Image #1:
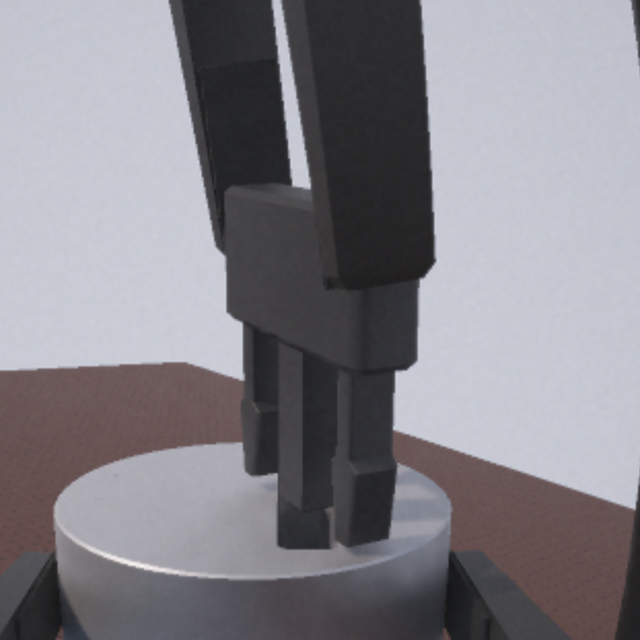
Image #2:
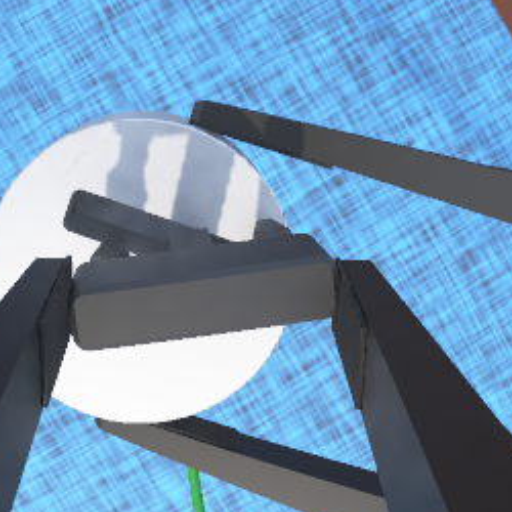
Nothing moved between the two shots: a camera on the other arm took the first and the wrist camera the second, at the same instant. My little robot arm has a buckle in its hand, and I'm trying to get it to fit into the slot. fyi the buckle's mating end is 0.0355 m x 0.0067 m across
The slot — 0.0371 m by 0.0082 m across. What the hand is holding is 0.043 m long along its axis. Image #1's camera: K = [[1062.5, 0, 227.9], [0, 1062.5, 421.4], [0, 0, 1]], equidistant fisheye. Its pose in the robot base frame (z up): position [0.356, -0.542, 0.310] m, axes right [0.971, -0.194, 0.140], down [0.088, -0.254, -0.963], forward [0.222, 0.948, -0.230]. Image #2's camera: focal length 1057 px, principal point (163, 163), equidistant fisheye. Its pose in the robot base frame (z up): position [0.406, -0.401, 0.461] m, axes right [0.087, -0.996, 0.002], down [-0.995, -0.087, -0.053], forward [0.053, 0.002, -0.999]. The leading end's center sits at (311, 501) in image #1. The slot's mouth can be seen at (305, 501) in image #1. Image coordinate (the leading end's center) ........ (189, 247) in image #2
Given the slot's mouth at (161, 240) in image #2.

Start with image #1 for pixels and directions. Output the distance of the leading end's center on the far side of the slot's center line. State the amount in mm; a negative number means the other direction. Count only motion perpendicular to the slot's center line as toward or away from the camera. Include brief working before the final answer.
Leading end at (311, 501), slot at (305, 501)
Gap along the axis ≈ 1.9 mm
Pushed straight in, it lands at (311, 514)
Its miss has a component of 12.1 px closer to the camera
Scale that way ≈ 2.35 px/mm
Offset = 12.1 / 2.35 = 5.1 mm
=> -5.1
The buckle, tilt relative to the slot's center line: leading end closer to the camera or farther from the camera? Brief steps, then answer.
If it were straight, the buckle would be seen about 71° from end-on
It's seen about 68° from end-on
Its rear end leans 71 - 68 = 3° closer to the camera, so its leading end points farther from the camera
=> farther
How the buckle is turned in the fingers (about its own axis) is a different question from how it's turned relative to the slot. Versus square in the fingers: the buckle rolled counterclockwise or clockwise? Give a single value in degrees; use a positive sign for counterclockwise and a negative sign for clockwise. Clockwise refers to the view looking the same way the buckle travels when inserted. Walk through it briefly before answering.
Across its leading end, its midline runs from (290, 505) to (332, 497)
Square in the fingers, that would run from (288, 504) to (333, 498)
So it's rolled about 8° counterclockwise
=> 8
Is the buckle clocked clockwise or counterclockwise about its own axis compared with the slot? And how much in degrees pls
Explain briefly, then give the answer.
Across its leading end, its midline runs from (290, 505) to (332, 497)
Matched to the slot, that would run from (287, 501) to (335, 501)
So it's rolled about 26° counterclockwise
=> 26° counterclockwise
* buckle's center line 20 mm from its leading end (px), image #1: (312, 363)
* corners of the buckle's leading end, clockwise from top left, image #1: (243, 470), (282, 463), (391, 538), (346, 548)
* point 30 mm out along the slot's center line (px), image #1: (306, 297)
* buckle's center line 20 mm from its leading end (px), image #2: (196, 271)
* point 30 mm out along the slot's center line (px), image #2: (159, 273)
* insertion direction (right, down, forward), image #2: [0.01, -0.10, 0.99]
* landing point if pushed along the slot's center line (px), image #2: (189, 245)
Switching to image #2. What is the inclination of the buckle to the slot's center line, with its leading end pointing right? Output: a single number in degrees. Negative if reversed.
-2
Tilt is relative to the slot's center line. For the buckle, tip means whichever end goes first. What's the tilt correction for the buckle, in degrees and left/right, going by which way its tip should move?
2° right
